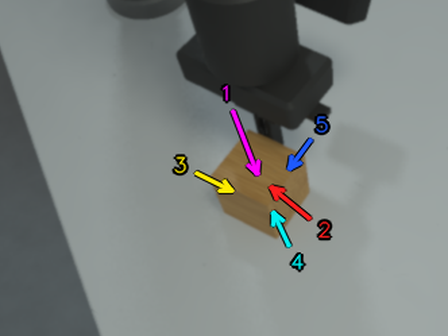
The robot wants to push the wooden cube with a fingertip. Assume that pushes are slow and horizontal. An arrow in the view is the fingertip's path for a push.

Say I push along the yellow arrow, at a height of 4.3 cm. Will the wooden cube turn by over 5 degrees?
Yes

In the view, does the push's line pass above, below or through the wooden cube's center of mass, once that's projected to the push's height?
Below it

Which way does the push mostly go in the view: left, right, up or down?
right

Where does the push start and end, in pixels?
From (196, 173) to (231, 190)
